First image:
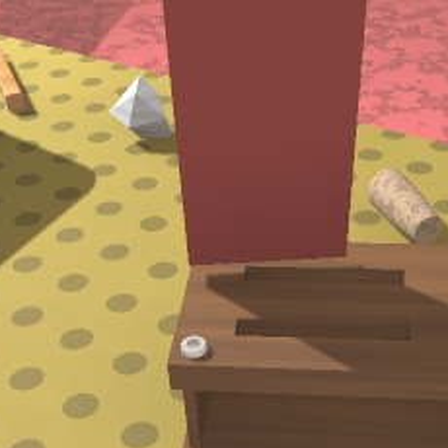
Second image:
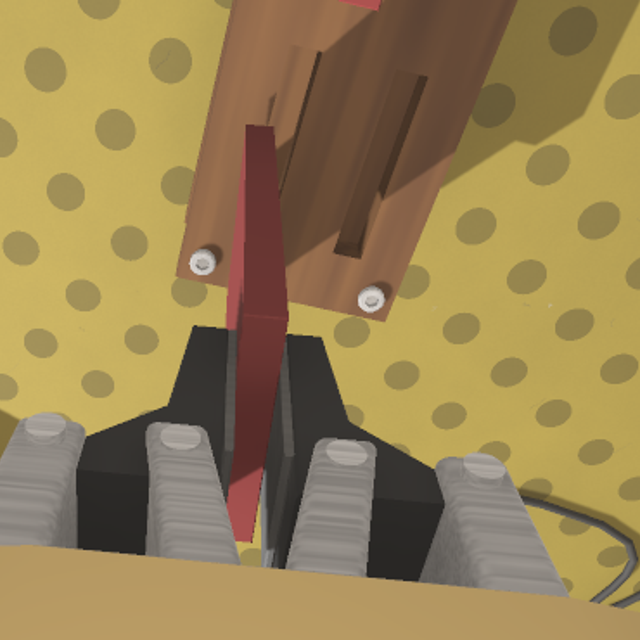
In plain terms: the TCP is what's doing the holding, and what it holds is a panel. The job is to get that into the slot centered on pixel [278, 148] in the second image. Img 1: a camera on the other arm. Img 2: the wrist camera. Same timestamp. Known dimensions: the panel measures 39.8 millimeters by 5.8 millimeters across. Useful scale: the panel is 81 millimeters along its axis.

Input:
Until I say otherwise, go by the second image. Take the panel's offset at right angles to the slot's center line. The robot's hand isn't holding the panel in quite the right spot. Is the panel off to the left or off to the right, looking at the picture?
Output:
It's off to the left.

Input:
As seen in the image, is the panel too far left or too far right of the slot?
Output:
Too far left

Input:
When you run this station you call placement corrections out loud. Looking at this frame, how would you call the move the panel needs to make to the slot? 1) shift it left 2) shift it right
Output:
2

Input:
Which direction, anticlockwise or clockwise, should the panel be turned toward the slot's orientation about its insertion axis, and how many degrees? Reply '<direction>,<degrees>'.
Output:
clockwise,8.0

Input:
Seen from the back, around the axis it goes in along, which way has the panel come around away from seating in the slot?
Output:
Counterclockwise

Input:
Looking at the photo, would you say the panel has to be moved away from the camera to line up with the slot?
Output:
No
